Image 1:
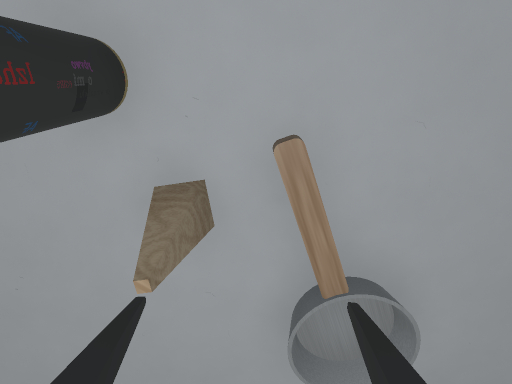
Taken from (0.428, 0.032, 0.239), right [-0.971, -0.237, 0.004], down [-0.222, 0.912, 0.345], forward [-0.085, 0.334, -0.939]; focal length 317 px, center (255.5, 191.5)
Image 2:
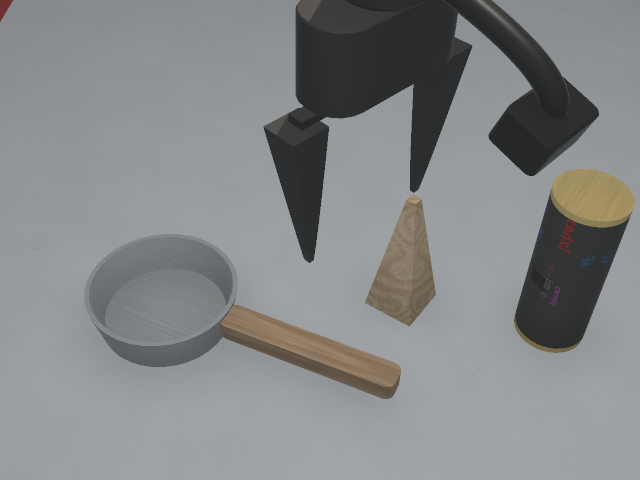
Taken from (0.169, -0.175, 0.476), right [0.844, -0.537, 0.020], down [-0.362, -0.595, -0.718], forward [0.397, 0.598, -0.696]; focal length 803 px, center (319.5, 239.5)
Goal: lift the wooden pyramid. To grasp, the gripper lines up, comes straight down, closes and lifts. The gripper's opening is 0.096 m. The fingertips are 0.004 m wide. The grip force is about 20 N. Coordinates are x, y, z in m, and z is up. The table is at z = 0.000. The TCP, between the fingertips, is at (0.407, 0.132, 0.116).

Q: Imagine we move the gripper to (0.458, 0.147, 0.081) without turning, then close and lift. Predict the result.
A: It's held firmly, and lifts cleanly.

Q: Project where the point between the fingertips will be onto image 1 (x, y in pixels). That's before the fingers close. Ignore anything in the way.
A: (156, 266)

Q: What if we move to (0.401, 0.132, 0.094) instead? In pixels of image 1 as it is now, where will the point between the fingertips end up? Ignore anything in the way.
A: (258, 278)

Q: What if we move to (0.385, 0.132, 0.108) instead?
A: (290, 299)
